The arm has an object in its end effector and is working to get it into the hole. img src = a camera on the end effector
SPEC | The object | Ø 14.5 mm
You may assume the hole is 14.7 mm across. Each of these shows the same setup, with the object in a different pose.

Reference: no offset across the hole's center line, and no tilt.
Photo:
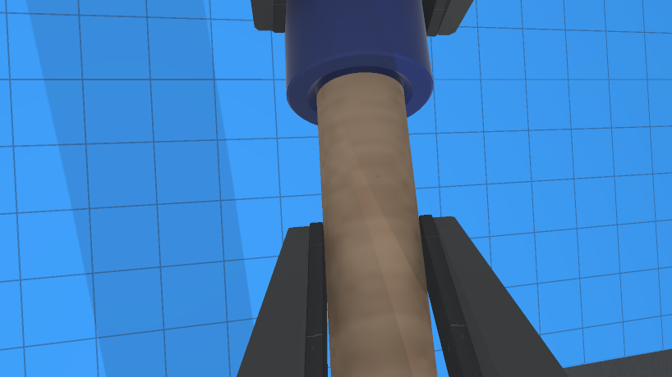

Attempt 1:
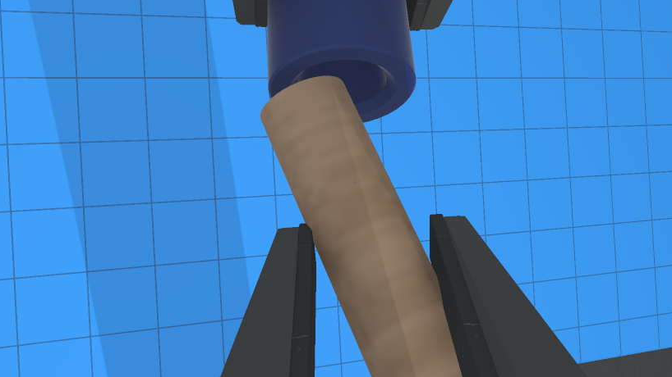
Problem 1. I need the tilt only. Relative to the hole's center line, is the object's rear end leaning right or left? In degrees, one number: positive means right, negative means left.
20
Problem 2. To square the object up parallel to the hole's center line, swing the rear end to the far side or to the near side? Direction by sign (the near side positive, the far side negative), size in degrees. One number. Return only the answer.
6
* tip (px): [302, 102]
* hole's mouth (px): [342, 90]
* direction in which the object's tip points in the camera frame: [-0.40, -0.87, 0.28]

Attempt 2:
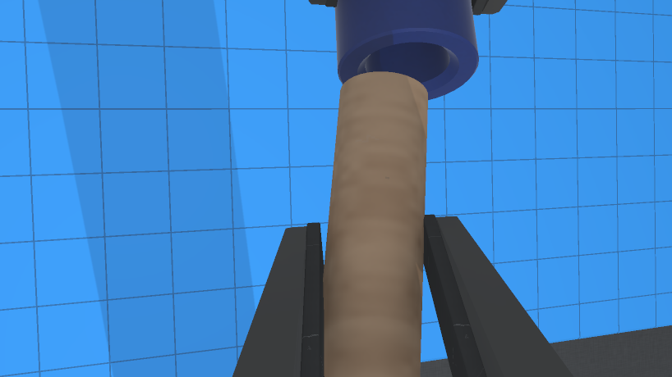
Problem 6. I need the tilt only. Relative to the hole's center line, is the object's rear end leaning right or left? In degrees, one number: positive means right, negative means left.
-6
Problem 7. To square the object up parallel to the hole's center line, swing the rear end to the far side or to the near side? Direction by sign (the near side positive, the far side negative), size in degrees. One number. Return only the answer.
-2
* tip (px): [383, 95]
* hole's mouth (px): [408, 71]
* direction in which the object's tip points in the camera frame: [0.07, -0.92, 0.39]

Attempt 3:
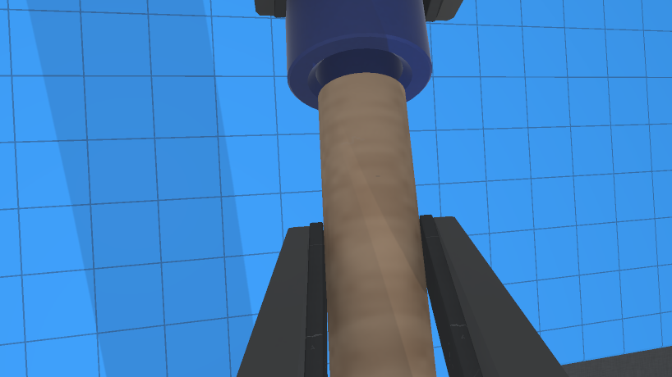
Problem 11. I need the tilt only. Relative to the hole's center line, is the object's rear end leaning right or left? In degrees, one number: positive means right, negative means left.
0
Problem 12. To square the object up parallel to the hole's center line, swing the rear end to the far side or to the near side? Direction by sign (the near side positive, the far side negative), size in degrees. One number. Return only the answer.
0
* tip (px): [361, 97]
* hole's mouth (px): [360, 79]
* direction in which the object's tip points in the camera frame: [-0.06, -0.91, 0.42]
